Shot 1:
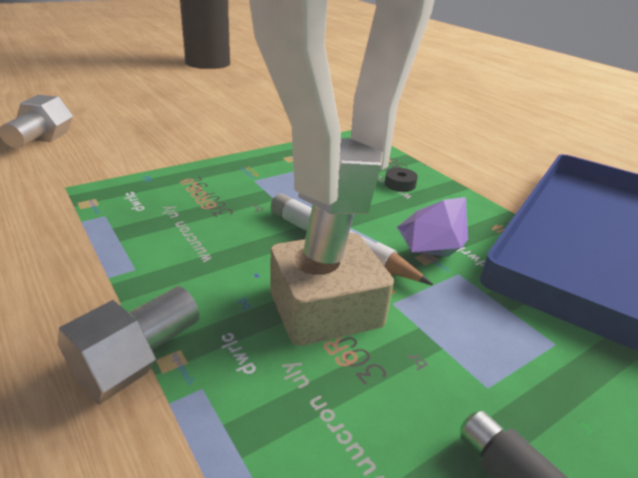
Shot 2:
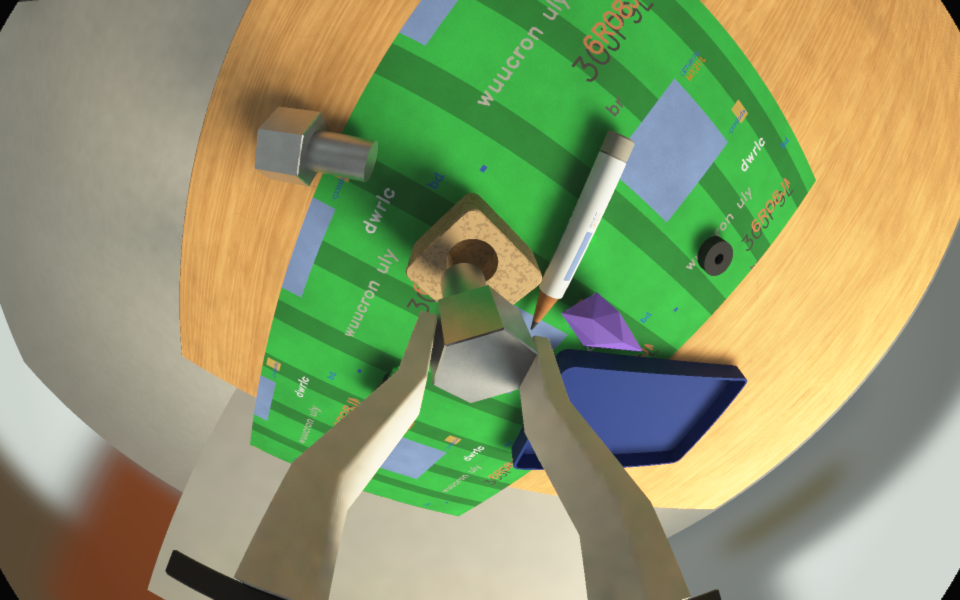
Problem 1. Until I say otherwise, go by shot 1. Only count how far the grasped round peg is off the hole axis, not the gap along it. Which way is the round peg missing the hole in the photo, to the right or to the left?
It's missing it to the right.

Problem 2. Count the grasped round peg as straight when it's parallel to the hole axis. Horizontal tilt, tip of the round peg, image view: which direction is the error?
Left

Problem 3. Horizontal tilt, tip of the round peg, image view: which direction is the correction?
Right

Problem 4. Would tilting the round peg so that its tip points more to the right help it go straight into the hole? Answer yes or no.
yes

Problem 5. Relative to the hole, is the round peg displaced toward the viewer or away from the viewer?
Toward the viewer

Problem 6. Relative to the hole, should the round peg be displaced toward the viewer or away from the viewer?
Away from the viewer

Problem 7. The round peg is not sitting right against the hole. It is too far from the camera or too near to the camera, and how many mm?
Too near to the camera, by 6.2 mm.

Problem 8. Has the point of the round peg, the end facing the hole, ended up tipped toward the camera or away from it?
Toward the camera

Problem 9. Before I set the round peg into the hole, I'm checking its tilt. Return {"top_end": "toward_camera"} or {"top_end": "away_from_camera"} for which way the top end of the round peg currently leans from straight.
{"top_end": "away_from_camera"}

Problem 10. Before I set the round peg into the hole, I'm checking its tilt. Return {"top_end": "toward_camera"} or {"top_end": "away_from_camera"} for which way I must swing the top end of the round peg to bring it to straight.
{"top_end": "toward_camera"}
